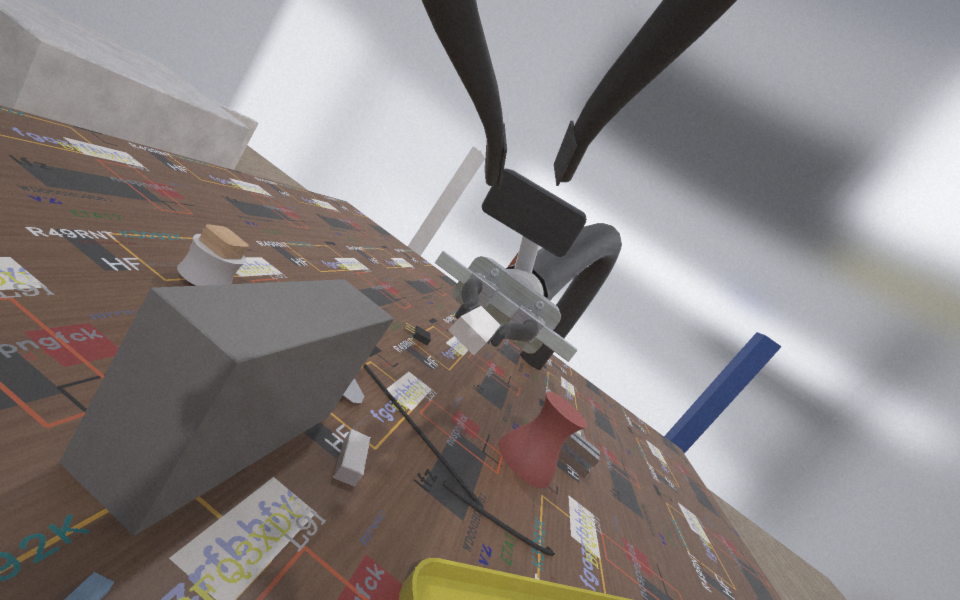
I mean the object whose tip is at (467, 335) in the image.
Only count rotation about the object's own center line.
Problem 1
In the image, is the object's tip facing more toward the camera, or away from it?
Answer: toward

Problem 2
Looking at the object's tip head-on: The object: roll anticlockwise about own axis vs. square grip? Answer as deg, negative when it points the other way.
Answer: -8

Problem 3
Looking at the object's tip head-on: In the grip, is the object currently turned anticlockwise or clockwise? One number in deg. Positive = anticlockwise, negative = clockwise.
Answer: -8

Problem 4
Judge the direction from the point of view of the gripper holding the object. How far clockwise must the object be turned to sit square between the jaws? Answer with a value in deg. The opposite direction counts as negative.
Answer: 8

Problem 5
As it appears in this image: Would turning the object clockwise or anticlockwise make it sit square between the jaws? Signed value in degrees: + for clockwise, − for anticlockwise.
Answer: -8
